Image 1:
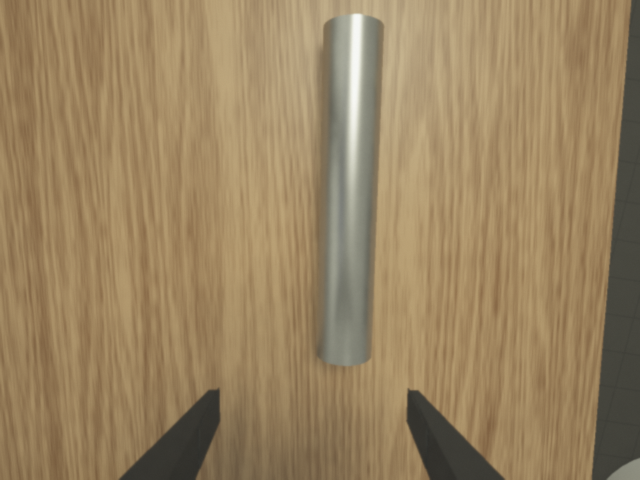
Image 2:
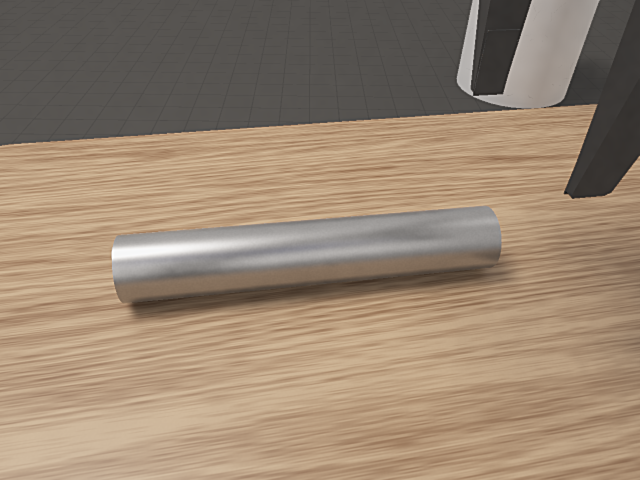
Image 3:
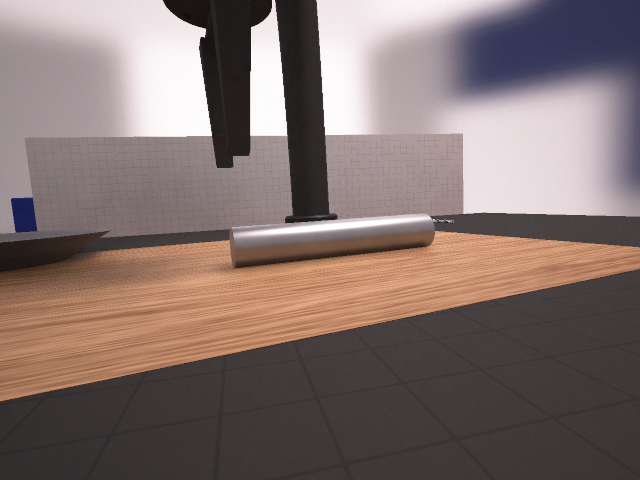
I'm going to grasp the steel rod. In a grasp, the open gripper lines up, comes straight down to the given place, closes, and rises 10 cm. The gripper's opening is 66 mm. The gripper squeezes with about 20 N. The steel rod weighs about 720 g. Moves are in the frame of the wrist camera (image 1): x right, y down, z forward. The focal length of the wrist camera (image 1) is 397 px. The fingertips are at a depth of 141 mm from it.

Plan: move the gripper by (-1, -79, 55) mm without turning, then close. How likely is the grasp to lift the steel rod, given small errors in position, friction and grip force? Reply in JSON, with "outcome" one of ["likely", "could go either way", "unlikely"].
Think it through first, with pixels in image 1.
Open fingertips: (245, 196) and (379, 197)
Their height above the table: 7 mm
Way in: clear.
The fingers overlap it by 20 mm from their tips.
Width at the pads: 27 mm
Once gripped, the pads press on it head-on.
Weight: about 720 g
Center of mass: (348, 198), 1 mm horizontally from the middle of where it's gripped
The pads can hold that.
Answer: {"outcome": "likely"}

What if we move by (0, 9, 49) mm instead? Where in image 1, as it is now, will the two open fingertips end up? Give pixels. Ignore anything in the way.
(246, 381) and (384, 381)
